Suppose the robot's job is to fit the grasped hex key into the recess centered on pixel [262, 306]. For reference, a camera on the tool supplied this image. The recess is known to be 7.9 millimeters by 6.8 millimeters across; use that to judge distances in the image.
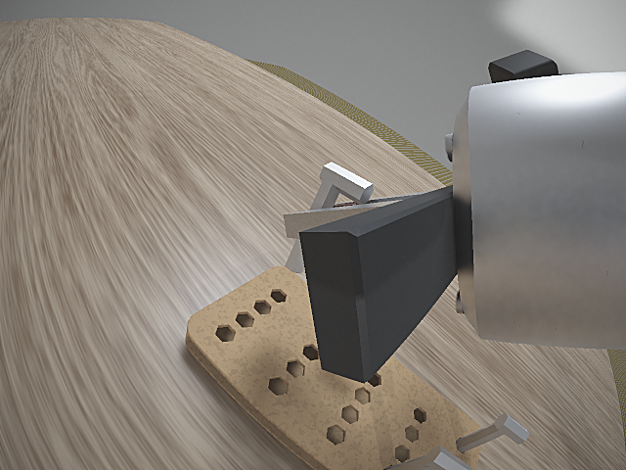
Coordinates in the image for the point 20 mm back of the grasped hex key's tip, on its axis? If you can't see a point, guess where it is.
(317, 216)
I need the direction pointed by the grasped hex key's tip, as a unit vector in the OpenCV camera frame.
[-0.40, 0.85, 0.34]
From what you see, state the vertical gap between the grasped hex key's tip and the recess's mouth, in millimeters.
27.6
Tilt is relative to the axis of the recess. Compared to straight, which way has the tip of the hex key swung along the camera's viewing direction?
Toward the camera
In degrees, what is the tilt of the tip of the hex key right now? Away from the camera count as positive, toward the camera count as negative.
-15°
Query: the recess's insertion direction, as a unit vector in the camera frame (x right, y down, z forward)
[-0.39, 0.73, 0.56]
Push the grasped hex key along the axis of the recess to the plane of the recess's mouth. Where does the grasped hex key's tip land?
(269, 313)
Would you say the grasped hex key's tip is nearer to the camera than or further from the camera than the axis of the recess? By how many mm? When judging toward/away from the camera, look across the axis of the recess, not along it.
1.5 mm nearer
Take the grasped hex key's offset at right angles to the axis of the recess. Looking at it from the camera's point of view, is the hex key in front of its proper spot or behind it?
front
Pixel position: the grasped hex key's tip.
(293, 268)
